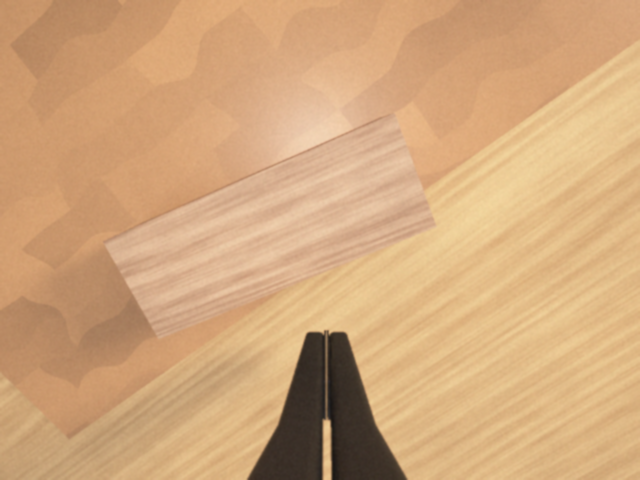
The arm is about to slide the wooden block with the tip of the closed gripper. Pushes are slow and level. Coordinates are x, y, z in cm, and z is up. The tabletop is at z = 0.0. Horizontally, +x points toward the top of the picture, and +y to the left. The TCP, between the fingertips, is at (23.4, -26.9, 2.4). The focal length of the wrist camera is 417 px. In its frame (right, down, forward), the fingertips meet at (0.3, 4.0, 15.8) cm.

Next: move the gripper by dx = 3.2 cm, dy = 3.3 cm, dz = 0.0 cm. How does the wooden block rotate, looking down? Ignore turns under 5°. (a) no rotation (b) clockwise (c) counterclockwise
b
